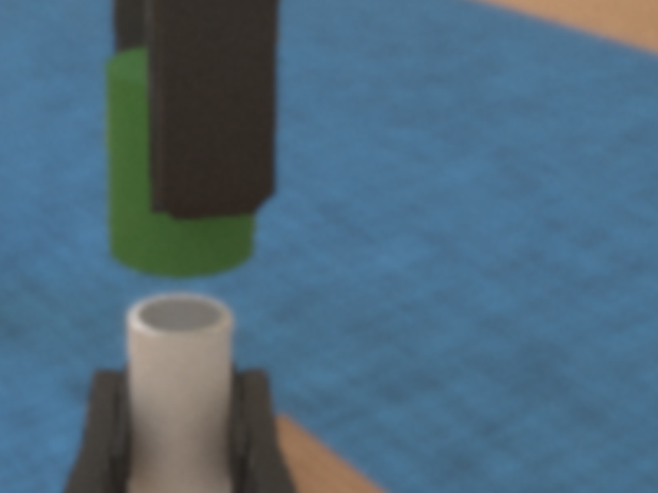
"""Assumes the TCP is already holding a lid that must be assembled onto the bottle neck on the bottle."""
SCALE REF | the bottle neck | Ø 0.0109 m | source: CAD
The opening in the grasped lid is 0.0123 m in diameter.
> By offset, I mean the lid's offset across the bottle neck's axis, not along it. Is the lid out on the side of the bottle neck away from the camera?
No
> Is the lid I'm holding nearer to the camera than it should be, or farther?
It's nearer than it should be.
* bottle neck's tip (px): (179, 314)
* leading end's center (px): (181, 248)
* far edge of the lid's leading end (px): (181, 219)
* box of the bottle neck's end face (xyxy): [128, 293, 231, 336]
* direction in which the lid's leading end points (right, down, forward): [-0.01, 0.92, 0.40]
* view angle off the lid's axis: 66°
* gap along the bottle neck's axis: 8.0 mm
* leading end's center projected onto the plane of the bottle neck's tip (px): (181, 319)
